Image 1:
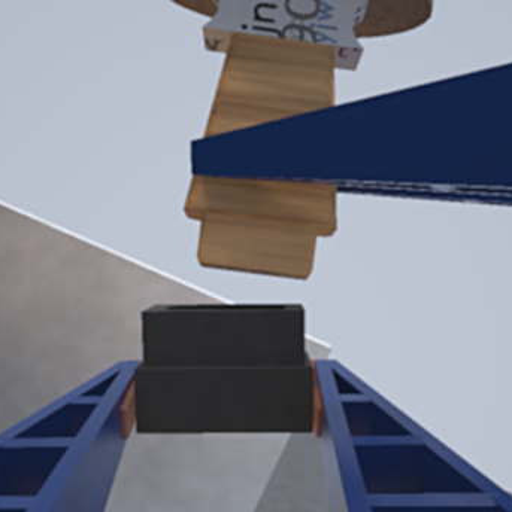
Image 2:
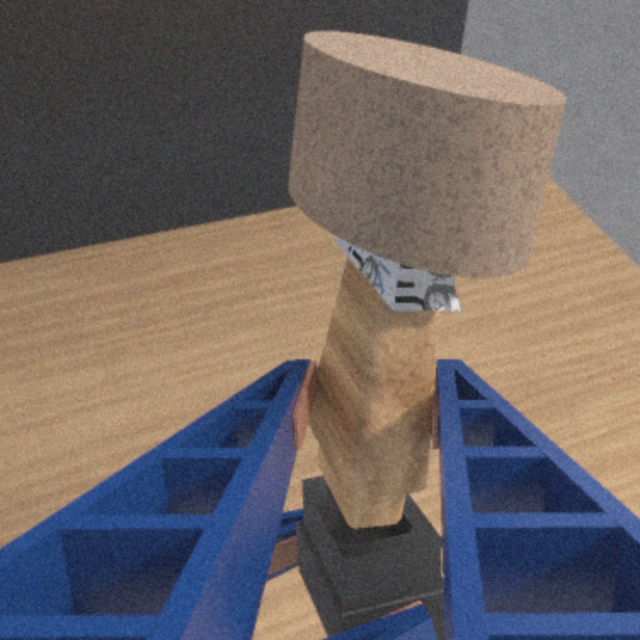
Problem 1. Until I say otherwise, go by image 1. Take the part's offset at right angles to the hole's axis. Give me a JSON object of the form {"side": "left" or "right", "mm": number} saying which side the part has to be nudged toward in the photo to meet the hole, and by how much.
{"side": "left", "mm": 5.7}
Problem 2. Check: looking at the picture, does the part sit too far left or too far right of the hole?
Too far right
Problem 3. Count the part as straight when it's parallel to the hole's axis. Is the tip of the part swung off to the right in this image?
No.
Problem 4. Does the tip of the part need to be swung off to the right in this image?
Yes.
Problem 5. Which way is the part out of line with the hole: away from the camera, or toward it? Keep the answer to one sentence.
It is out of line toward the camera.
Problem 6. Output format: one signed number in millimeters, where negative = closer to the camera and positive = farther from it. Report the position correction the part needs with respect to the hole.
4.0
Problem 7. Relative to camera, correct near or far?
Far
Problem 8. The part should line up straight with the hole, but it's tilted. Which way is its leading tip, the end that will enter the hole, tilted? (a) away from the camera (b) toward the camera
b
